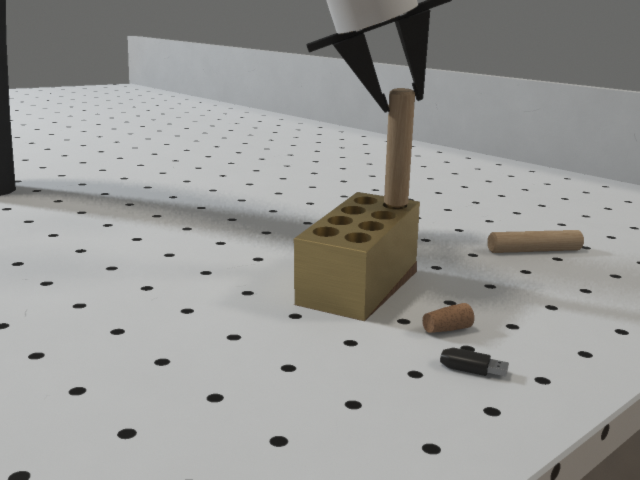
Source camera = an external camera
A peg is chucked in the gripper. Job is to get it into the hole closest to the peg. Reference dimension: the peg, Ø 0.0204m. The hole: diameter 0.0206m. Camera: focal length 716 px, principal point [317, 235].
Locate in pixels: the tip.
[396, 203]
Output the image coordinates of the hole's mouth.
[394, 205]
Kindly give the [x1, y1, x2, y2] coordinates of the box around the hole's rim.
[382, 201, 407, 209]
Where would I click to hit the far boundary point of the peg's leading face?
[396, 200]
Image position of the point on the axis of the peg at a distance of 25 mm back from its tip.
[397, 175]
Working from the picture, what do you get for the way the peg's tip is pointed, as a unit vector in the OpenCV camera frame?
[-0.01, 0.92, 0.39]
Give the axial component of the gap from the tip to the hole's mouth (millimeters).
1.3
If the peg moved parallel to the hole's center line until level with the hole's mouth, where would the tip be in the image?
[395, 205]
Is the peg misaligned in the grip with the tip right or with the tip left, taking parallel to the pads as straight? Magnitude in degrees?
20° left
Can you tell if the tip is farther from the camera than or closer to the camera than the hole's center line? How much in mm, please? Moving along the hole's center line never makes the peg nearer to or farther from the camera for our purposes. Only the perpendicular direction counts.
Hard to tell from this view: probably between 4.0 mm closer and 6.0 mm farther. I'd look again from closer, or from another side.
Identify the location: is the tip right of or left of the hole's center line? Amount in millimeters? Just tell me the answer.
0.8 mm right
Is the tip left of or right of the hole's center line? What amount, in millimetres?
0.8 mm right
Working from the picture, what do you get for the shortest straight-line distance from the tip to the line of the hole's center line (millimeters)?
0.9
